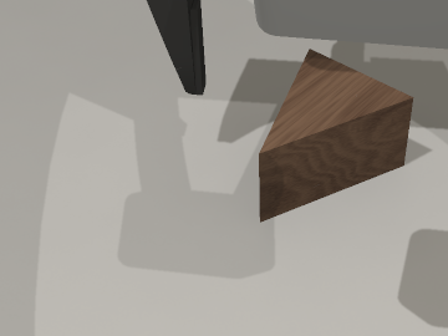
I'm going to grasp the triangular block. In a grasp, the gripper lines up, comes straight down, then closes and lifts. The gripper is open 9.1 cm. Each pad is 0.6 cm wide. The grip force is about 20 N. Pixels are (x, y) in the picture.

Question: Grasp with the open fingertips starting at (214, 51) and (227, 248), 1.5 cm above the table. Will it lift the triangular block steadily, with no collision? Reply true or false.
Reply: false
